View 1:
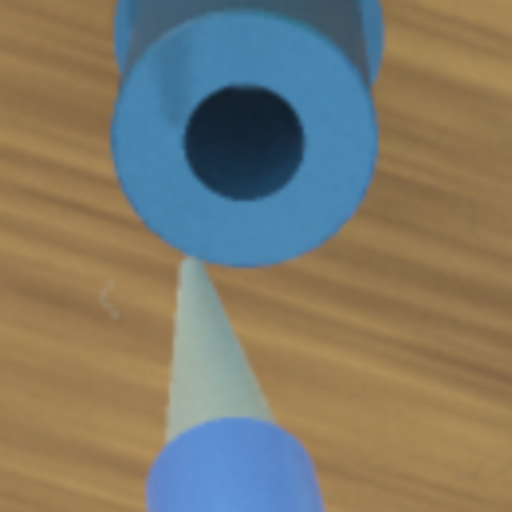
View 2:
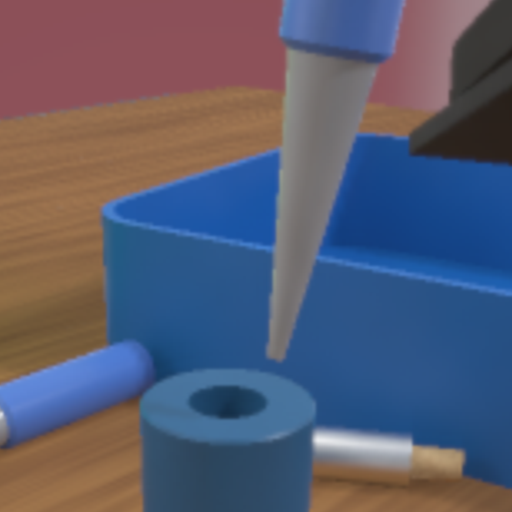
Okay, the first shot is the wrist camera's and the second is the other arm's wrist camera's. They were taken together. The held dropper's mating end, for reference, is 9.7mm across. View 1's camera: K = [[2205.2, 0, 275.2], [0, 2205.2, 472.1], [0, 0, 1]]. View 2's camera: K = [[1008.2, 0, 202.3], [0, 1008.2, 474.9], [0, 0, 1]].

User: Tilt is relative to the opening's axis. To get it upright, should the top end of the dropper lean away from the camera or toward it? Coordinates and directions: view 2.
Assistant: toward
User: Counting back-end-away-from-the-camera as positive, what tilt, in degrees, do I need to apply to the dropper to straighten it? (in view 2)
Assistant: -4 degrees
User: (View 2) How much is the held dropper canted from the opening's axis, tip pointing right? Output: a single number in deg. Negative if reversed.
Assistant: -8
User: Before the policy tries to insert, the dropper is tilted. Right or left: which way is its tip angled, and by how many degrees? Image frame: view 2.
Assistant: Left, 8 degrees
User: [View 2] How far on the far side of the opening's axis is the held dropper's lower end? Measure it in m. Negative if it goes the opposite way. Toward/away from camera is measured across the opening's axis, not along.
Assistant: -0.0070
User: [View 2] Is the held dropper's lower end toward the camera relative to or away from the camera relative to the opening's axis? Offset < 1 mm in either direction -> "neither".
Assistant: Toward
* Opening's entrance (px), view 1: (244, 143)
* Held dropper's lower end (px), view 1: (191, 267)
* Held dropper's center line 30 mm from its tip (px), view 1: (225, 455)
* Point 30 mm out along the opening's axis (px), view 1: (239, 266)
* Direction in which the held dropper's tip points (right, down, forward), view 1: [-0.11, -0.53, 0.84]
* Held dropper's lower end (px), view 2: (275, 357)
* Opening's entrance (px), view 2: (227, 401)
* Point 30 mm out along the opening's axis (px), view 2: (231, 165)
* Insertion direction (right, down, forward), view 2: [0.00, 0.88, 0.48]
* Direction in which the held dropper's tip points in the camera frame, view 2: [-0.15, 0.89, 0.42]
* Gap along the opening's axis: 0.0091 m
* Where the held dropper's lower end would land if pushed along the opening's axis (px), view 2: (272, 425)
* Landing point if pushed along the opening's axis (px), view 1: (195, 230)
